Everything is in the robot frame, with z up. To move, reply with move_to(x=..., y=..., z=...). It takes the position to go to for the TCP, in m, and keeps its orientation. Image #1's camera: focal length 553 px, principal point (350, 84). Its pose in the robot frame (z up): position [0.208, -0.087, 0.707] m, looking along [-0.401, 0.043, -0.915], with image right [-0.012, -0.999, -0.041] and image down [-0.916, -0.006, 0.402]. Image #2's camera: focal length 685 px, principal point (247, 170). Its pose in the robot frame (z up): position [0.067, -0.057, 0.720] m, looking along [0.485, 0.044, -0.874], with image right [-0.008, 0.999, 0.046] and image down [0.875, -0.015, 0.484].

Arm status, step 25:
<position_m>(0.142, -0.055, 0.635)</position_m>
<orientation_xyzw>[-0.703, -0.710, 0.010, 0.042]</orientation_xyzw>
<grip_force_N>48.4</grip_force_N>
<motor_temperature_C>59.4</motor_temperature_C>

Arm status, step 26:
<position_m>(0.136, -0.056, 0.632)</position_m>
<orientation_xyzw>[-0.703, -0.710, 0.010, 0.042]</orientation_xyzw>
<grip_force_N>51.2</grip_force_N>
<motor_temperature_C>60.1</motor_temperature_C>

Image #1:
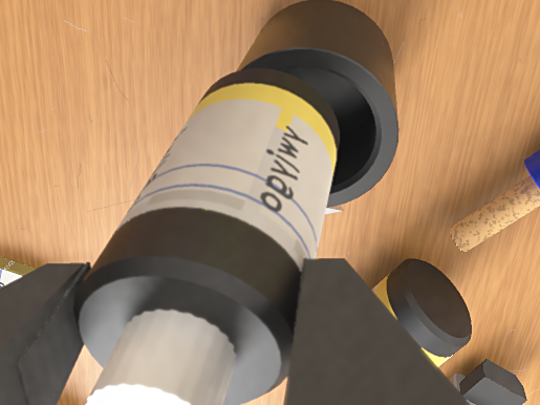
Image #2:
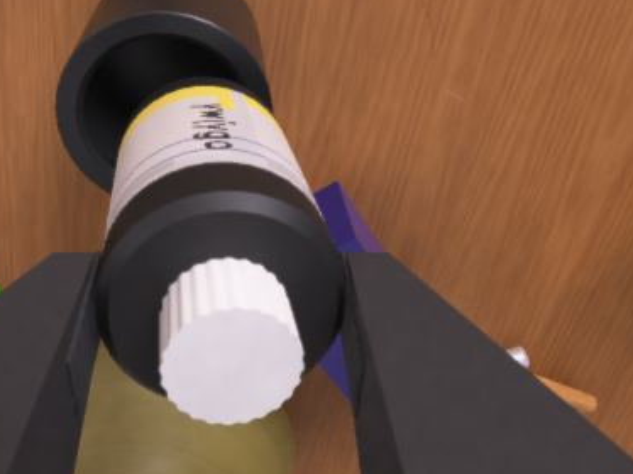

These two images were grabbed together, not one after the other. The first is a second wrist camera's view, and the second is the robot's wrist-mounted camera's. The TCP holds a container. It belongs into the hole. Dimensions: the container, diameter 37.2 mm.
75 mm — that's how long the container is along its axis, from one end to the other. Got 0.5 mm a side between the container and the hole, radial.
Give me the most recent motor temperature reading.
60.1 C
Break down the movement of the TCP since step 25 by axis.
(-0.006, -0.001, -0.003)
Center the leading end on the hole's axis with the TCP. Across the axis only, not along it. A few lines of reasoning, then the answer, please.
Now at (0.136, -0.056, 0.632)
Move by (-0.006, -0.009, 0.000)
x: 0.136 - 0.006 = 0.130
y: -0.056 - 0.009 = -0.065
z: 0.632 + 0.000 = 0.632
Answer: move_to(x=0.130, y=-0.065, z=0.632)
